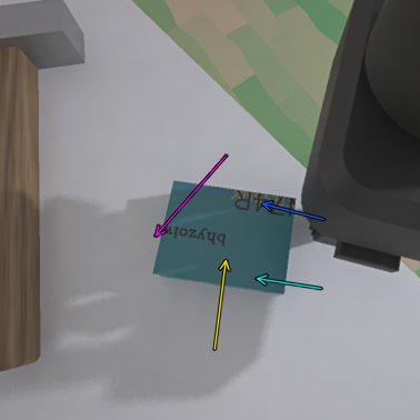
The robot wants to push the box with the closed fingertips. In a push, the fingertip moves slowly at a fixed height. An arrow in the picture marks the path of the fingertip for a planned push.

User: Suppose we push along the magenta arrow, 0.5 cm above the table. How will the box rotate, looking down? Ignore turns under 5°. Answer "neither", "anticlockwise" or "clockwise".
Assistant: anticlockwise
